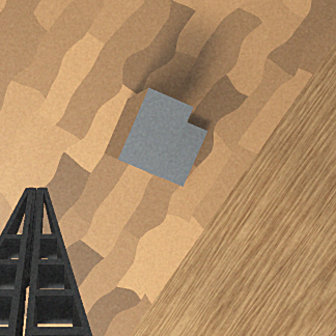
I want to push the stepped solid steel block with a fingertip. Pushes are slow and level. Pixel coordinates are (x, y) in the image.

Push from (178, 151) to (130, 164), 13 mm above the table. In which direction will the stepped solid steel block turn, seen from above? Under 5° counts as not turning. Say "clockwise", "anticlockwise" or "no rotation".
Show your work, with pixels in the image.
In the image, it goes mostly left.
The center of mass is at (147, 135). Projected to the push's height, it's at (141, 135).
The push's line passes below the center of mass.
Pushing left, below the center of mass, turns it clockwise.
Answer: clockwise
